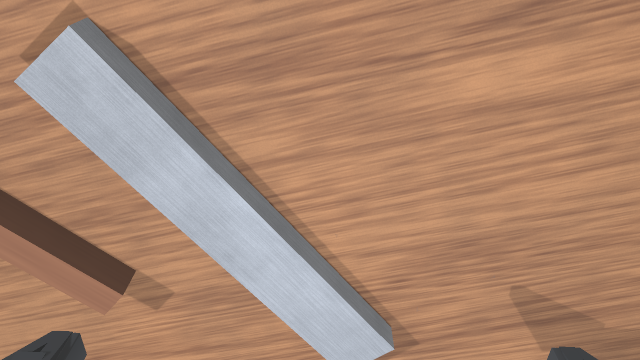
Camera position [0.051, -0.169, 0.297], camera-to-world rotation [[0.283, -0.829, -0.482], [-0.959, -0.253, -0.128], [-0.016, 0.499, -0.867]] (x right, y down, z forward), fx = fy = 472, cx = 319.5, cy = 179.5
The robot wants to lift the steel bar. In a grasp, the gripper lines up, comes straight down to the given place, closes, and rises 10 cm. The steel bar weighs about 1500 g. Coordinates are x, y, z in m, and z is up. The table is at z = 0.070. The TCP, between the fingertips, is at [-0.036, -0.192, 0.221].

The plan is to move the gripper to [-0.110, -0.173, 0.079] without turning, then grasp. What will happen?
It slips out of the fingers as they lift.

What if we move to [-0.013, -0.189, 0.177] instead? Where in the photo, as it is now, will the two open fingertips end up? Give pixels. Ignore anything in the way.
[146, 165] and [517, 177]

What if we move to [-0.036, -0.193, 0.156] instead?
[169, 196] and [474, 206]

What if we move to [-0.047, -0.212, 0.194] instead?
[192, 307] and [551, 318]
